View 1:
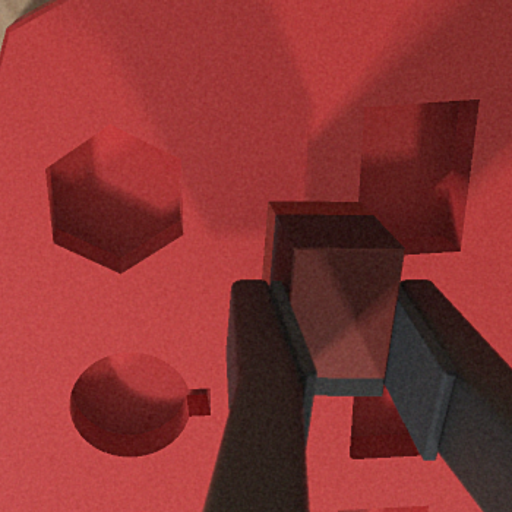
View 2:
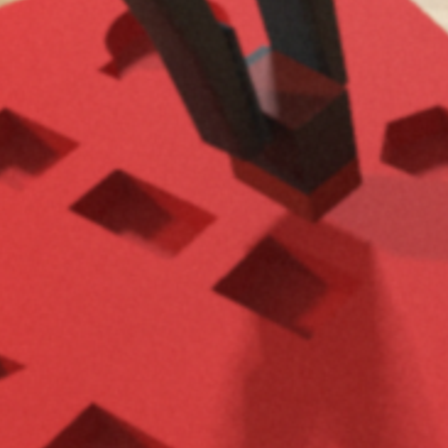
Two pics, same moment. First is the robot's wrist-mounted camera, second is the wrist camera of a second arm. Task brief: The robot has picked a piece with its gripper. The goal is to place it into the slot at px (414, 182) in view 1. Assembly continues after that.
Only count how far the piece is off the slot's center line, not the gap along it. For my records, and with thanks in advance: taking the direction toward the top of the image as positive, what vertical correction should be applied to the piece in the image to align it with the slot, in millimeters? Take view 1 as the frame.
+11 mm
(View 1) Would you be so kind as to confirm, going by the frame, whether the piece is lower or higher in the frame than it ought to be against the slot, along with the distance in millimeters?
Lower, 11 mm
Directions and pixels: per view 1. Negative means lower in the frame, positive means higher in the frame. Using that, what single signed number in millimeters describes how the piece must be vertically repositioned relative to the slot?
+11 mm
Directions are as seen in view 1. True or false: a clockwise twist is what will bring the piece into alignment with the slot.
False
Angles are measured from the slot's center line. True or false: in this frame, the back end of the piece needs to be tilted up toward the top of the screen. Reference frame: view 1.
False
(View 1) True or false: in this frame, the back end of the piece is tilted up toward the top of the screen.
True
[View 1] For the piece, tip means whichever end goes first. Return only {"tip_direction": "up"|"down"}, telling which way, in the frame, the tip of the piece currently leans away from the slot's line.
{"tip_direction": "down"}
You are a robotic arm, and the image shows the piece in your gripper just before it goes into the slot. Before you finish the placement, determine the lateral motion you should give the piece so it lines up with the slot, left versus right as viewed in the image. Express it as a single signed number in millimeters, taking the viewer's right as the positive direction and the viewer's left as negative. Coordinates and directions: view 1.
+16 mm
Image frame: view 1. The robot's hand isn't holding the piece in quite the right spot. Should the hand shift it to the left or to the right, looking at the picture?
It should shift it to the right.
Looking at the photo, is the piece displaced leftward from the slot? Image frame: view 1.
Yes
